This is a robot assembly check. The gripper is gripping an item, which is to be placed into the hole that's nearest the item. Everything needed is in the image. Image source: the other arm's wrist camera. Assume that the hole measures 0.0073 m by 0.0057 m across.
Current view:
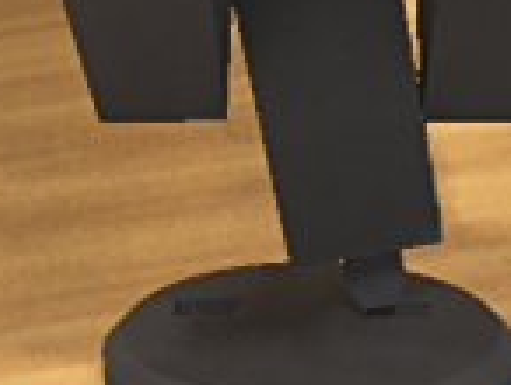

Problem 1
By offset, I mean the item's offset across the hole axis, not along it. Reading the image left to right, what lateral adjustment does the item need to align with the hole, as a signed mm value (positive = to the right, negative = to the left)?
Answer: +1.9 mm

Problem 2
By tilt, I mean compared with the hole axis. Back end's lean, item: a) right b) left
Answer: b

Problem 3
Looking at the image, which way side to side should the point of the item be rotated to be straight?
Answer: Left

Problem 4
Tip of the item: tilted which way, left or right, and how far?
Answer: 12° to the right

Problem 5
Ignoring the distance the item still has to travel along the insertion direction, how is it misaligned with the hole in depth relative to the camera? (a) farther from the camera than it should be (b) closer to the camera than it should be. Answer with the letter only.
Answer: b

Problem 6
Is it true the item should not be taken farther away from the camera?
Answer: No

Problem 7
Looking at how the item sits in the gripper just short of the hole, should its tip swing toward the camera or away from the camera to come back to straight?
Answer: Its tip should swing 9° away from the camera.

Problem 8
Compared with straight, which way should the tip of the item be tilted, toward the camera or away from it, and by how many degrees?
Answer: Away from the camera, 9°
